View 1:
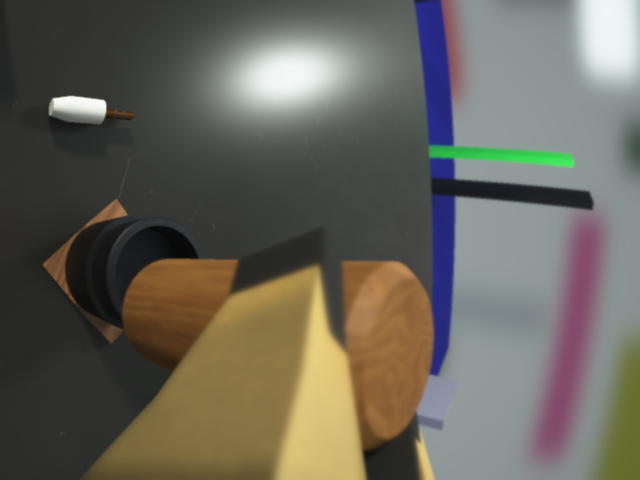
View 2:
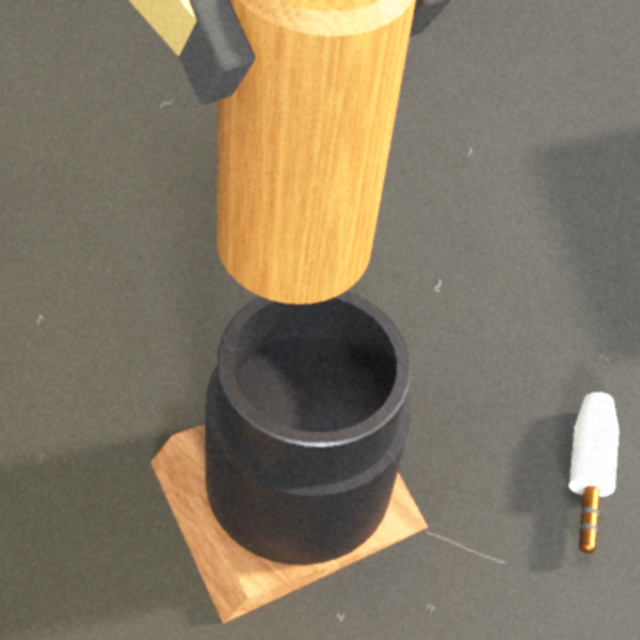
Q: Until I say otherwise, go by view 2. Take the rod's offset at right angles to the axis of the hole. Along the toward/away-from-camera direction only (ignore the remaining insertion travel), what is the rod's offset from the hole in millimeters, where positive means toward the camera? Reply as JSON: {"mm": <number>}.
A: {"mm": -9.4}
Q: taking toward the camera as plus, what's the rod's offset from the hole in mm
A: -9.4 mm
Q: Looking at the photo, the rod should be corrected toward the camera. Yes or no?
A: Yes
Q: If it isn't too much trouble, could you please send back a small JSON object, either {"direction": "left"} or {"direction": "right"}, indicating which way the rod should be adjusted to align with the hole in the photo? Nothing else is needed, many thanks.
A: {"direction": "right"}
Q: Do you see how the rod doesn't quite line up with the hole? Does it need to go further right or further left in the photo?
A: It needs to go further right.
